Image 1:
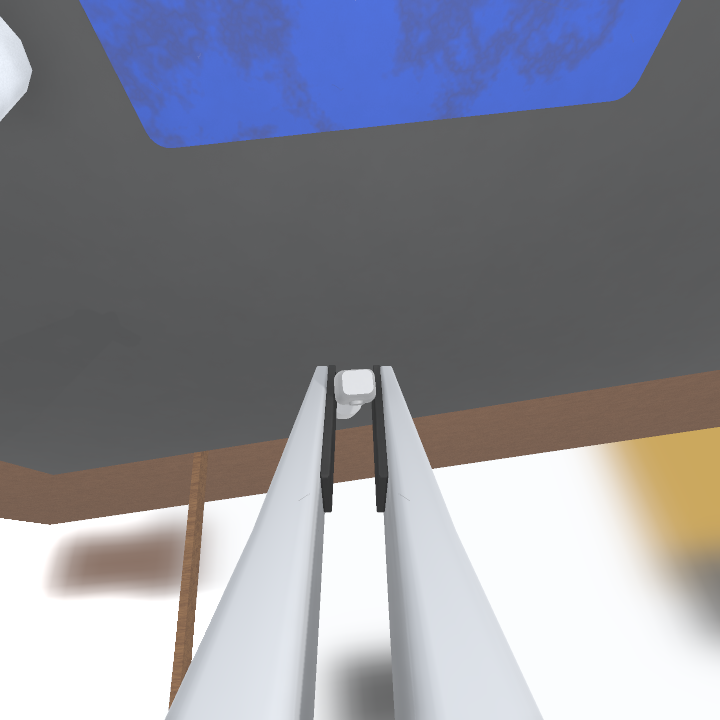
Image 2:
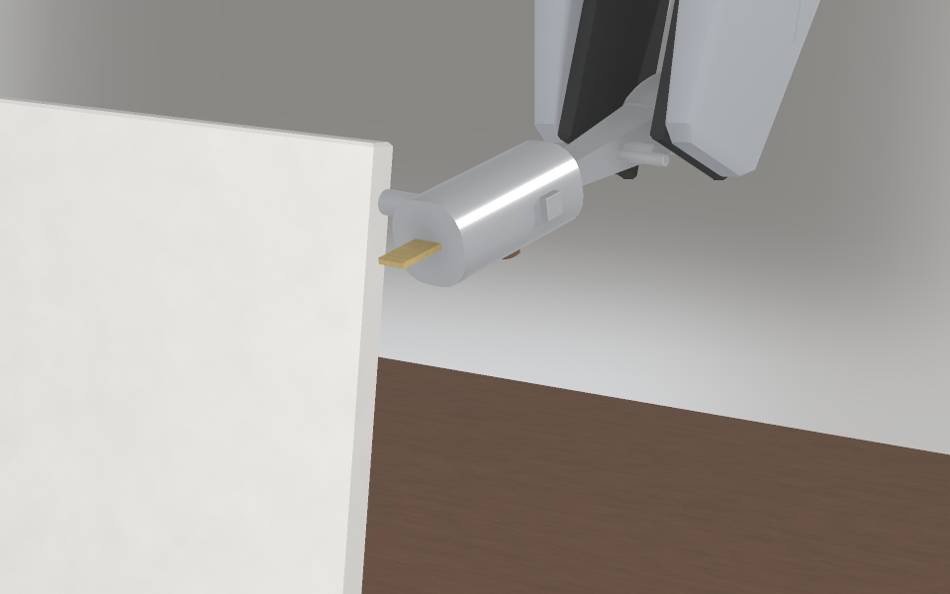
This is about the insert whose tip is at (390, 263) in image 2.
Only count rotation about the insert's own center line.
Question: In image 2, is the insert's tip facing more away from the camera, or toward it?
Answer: Toward

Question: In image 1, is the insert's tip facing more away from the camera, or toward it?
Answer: Away
